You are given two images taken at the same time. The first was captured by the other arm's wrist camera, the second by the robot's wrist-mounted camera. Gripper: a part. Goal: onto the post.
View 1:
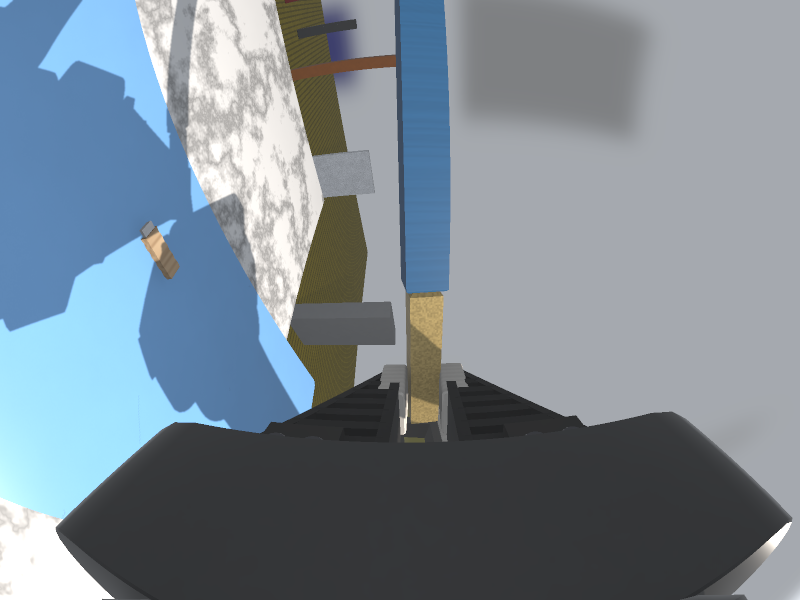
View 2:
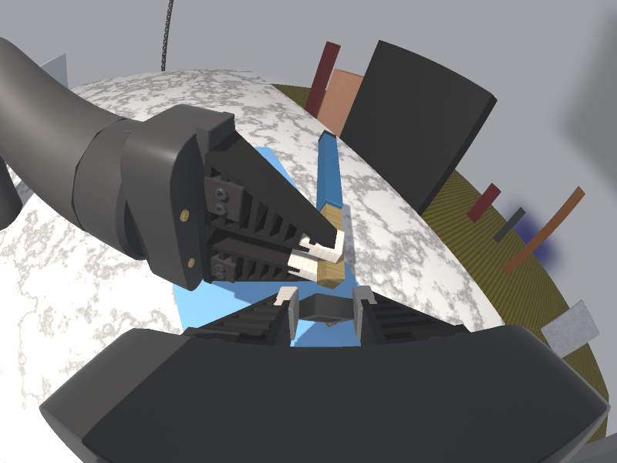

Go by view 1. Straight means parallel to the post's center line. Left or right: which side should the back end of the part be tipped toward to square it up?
Right

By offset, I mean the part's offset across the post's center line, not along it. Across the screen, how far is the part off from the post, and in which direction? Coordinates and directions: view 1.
1.4 mm to the left

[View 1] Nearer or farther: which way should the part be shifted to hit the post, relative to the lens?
Farther
